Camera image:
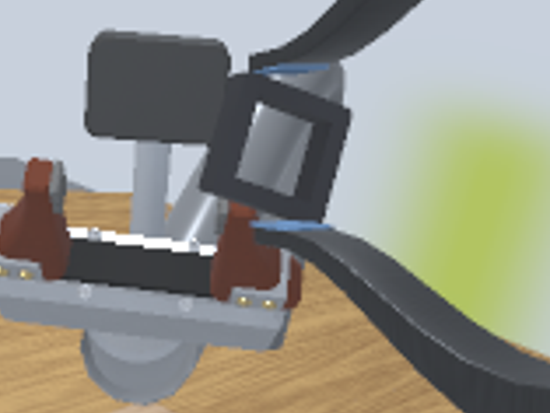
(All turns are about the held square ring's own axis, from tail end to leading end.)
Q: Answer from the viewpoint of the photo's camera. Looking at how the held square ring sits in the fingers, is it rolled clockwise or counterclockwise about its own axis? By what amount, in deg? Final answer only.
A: Clockwise, 19°
